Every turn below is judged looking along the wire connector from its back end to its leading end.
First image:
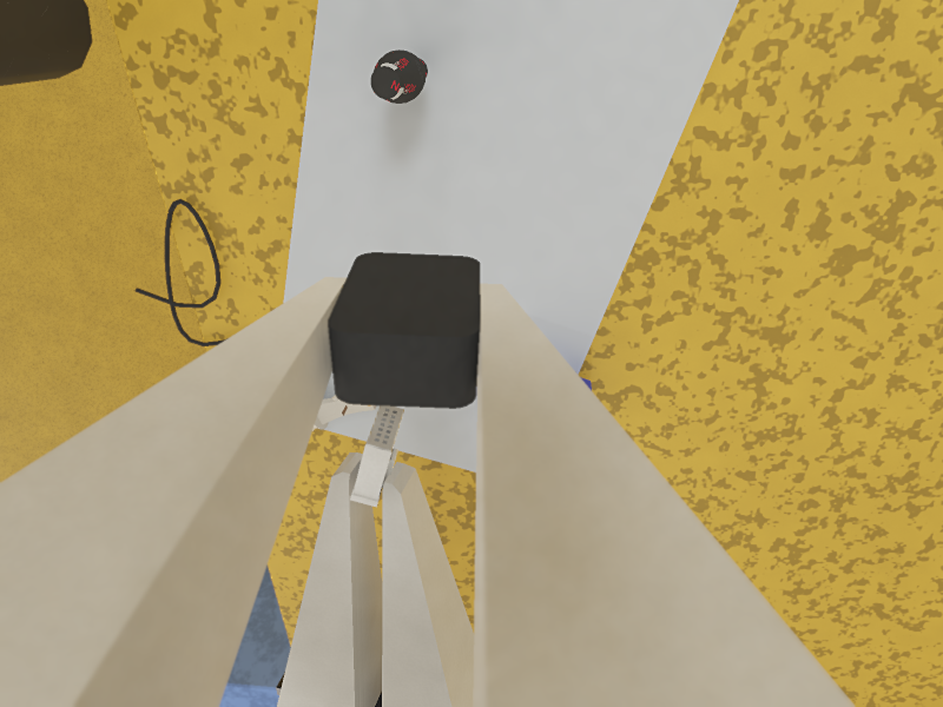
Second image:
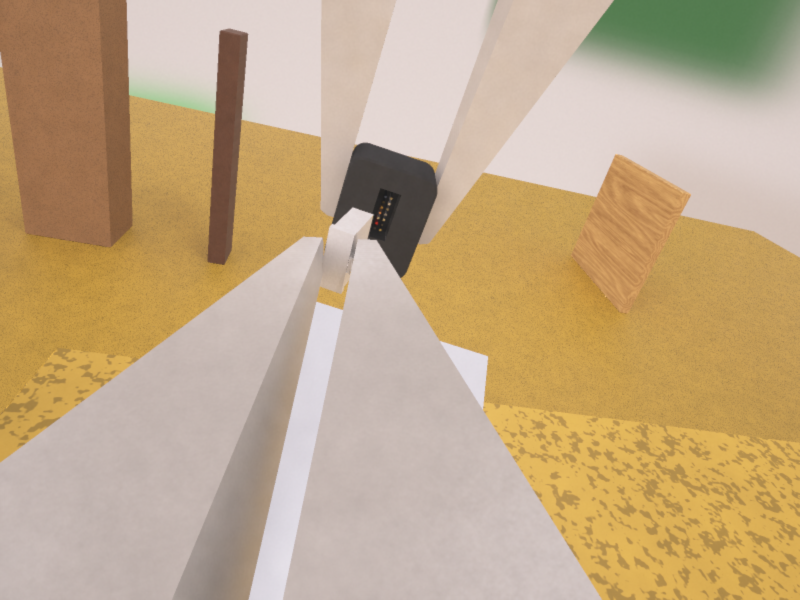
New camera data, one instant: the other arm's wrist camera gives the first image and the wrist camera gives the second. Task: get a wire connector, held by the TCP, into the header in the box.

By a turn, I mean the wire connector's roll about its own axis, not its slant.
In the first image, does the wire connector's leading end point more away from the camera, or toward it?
Toward
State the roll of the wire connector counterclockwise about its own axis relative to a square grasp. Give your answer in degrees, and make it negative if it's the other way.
-12
